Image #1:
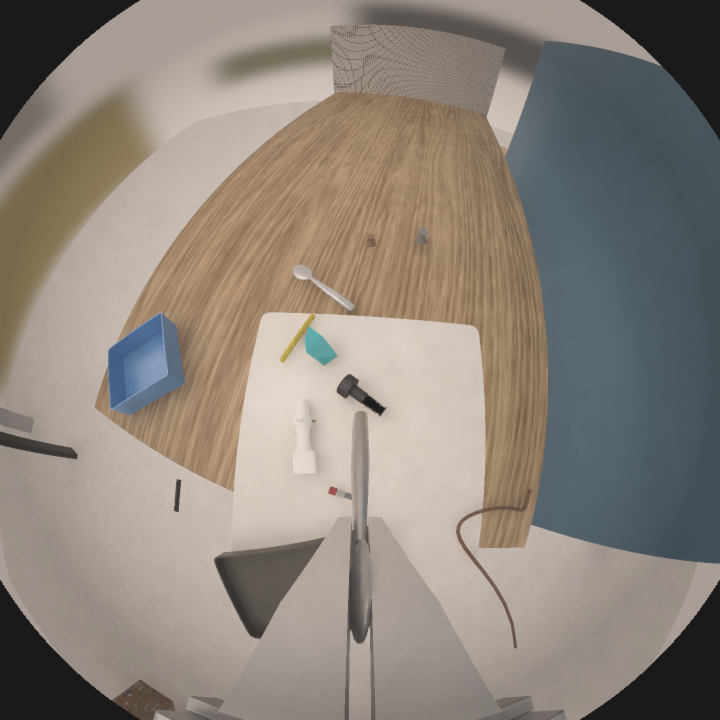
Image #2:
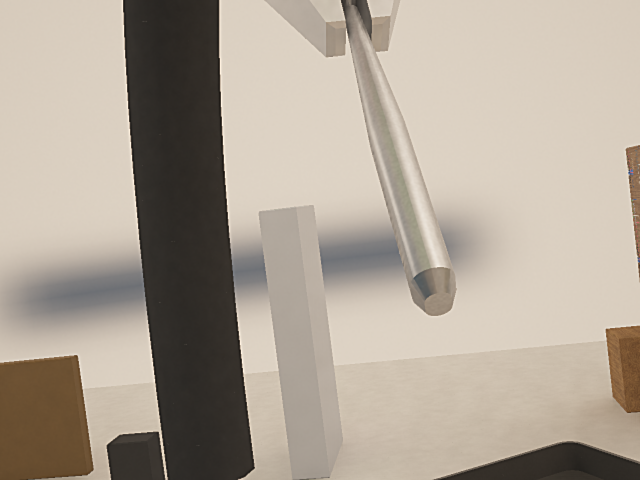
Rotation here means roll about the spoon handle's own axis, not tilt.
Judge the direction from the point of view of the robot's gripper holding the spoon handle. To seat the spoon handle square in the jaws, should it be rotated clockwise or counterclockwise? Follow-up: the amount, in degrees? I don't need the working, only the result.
10° counterclockwise

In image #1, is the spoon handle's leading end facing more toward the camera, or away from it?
Away
